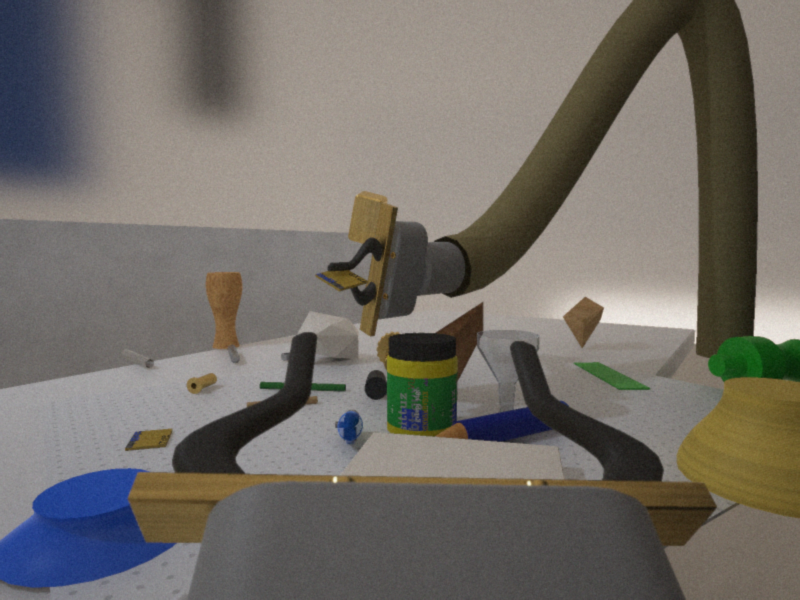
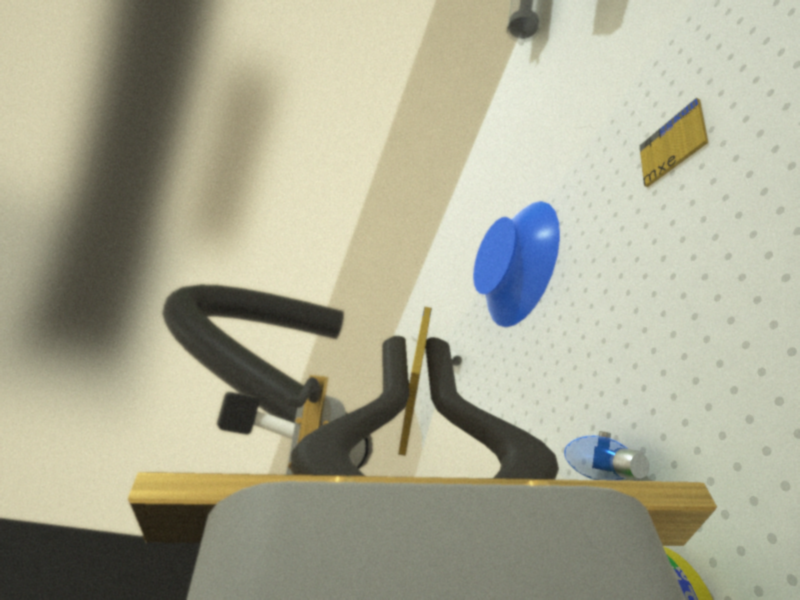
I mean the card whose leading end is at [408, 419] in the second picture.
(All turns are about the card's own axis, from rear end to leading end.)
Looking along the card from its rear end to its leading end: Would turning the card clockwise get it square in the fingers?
no
